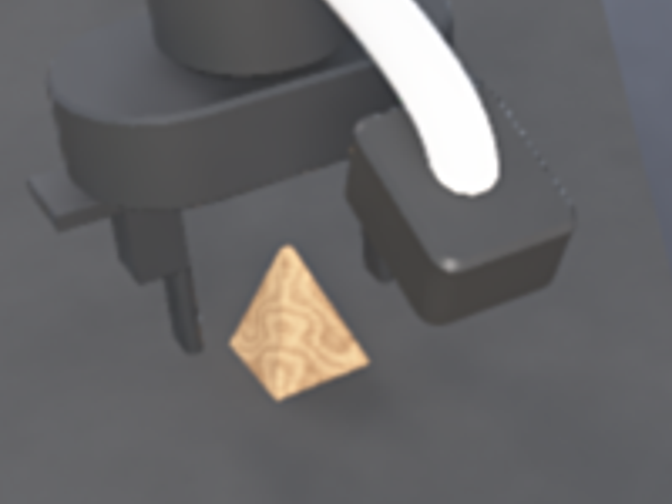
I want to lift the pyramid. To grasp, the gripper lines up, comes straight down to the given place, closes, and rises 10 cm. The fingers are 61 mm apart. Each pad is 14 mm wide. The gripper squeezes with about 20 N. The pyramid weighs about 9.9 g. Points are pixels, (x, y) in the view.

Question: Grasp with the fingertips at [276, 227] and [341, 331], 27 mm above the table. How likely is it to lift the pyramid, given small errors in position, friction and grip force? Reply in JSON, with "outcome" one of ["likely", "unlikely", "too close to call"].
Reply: {"outcome": "too close to call"}
